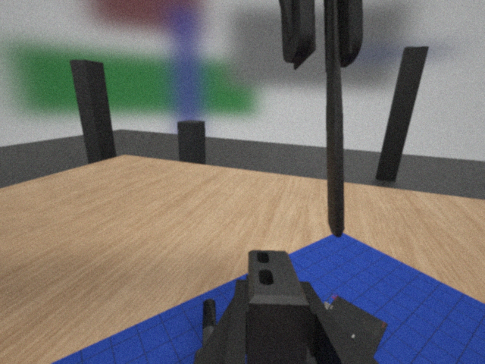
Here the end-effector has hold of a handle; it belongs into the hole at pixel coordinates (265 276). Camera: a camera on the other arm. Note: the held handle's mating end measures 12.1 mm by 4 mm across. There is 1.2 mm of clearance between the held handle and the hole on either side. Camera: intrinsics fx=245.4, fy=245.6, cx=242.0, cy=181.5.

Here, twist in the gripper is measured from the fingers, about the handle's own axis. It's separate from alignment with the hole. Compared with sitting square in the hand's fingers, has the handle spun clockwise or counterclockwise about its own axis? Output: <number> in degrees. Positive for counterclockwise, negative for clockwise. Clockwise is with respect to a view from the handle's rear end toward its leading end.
-14

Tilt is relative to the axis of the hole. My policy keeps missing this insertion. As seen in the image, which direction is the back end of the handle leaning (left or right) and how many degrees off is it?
Left, 4 degrees

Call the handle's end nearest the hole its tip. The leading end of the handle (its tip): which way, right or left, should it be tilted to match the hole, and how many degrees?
Left, 4°

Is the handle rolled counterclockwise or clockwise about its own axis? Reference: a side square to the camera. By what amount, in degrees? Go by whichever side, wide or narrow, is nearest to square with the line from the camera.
Counterclockwise, 20°

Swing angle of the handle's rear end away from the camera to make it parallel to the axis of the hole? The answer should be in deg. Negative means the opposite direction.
1

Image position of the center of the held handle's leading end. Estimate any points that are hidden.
x=336, y=234

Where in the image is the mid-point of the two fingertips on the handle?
x=321, y=62

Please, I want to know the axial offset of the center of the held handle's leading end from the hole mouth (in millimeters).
21.4 mm

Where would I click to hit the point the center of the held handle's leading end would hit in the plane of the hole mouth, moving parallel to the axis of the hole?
x=333, y=280

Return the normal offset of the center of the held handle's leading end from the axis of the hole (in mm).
30.1 mm
